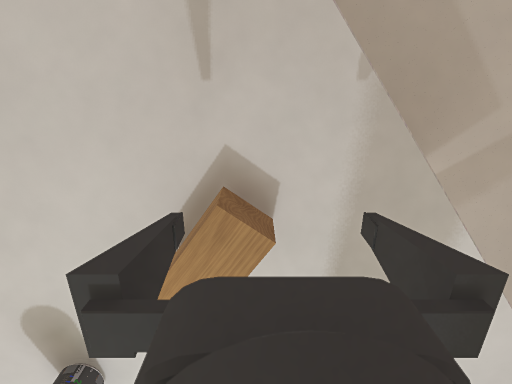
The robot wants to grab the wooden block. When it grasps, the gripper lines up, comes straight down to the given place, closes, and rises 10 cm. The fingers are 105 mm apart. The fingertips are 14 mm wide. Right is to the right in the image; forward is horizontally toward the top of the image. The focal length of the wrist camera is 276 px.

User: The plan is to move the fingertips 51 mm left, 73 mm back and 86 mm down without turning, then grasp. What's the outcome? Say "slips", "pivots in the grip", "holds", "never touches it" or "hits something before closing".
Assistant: holds
